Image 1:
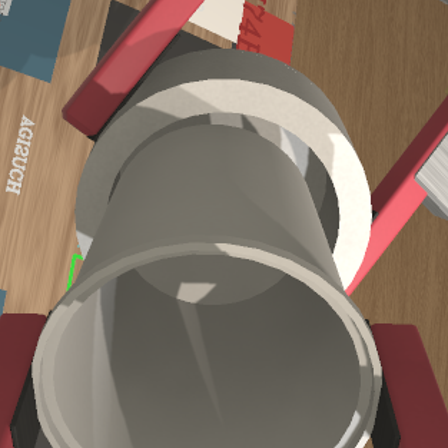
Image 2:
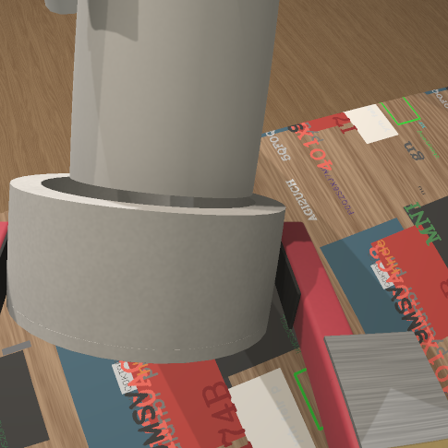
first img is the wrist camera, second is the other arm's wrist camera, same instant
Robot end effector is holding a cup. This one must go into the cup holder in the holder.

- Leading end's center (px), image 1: [212, 220]
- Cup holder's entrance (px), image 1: [223, 224]
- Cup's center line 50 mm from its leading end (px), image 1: [206, 381]
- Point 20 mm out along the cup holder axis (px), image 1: [223, 275]
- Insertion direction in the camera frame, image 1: [0.01, -0.56, 0.83]
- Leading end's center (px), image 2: [161, 183]
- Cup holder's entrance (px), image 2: [148, 189]
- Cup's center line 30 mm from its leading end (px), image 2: [174, 39]
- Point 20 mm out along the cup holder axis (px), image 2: [157, 92]
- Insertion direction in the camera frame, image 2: [-0.09, 0.97, 0.23]
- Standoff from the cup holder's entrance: 1 mm
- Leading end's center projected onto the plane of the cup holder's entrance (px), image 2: [160, 190]
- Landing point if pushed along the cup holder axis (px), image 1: [212, 217]

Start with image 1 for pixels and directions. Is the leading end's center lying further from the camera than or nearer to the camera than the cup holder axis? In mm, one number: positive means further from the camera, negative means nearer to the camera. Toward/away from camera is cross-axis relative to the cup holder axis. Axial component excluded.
-1
